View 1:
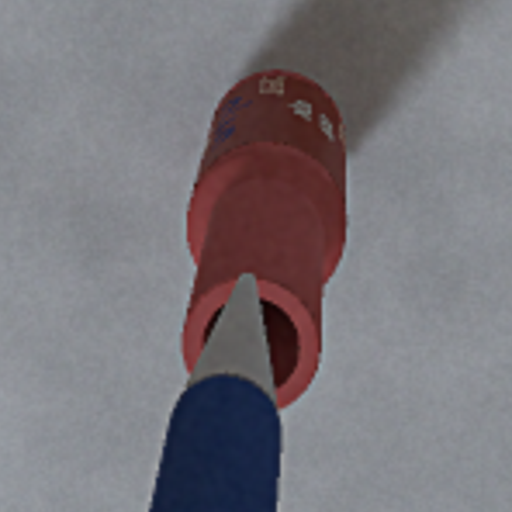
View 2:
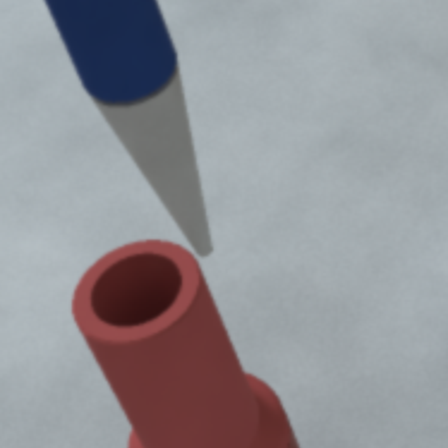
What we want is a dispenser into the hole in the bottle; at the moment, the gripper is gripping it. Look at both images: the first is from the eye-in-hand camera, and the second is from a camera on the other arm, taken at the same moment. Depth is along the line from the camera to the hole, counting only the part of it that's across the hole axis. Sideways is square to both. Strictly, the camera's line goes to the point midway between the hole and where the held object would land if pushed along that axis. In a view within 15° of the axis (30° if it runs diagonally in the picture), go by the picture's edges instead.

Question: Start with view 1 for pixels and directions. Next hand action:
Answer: Move the dispenser 2 mm to the right and 12 mm away from the viewer. Then guide it straight in.
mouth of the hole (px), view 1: (251, 346)
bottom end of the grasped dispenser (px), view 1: (247, 281)
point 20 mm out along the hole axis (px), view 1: (240, 425)
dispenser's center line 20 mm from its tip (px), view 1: (236, 356)
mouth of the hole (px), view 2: (136, 289)
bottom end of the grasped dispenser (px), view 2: (204, 250)
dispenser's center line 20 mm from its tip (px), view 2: (165, 156)
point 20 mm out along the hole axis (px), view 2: (93, 200)
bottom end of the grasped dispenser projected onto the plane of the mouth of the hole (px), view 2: (217, 281)
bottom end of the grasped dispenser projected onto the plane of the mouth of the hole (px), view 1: (250, 258)
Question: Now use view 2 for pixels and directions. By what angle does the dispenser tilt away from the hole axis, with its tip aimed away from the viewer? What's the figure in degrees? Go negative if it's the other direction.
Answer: 0
